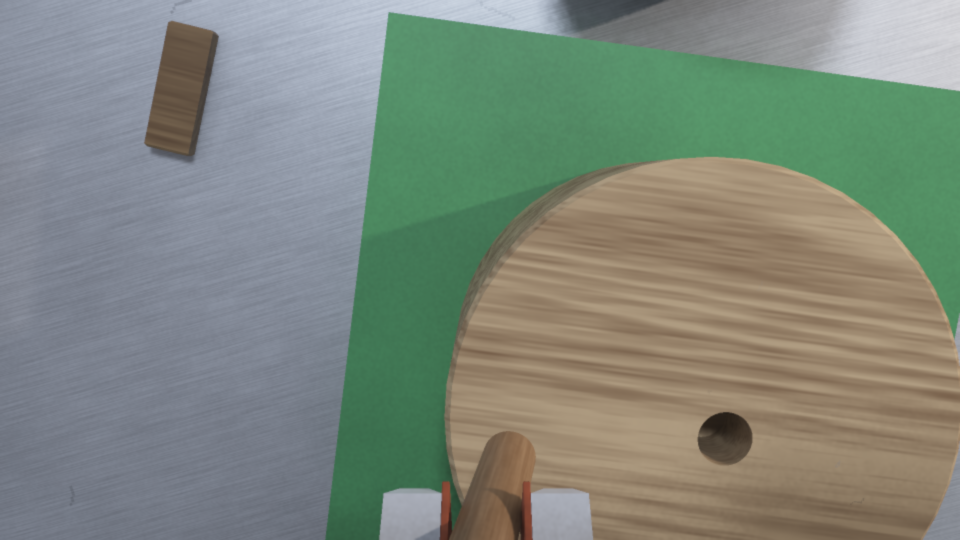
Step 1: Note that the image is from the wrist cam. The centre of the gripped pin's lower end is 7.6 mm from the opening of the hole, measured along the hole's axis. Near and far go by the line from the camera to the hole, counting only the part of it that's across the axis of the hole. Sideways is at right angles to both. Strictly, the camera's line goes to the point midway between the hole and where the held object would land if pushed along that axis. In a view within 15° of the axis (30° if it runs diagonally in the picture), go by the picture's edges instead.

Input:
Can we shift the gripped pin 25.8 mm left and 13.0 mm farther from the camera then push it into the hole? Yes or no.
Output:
No. That move goes the wrong way. Swing the gripped pin's rear end 9° right, pivoting on its tip. Shift the gripped pin 25.8 mm right and 13.0 mm farther from the camera. Then push it straight in.
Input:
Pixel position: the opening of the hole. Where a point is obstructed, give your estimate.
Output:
[725, 438]
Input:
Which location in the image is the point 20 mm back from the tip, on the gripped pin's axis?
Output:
[486, 531]
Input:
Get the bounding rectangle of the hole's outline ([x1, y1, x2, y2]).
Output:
[697, 412, 752, 465]
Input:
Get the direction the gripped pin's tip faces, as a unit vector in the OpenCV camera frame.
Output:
[0.14, -0.17, 0.98]
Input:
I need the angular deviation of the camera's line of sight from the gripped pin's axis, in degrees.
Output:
23°
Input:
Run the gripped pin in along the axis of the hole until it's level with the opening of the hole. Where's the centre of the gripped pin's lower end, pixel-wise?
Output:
[507, 437]
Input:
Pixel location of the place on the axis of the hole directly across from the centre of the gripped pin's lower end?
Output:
[741, 457]
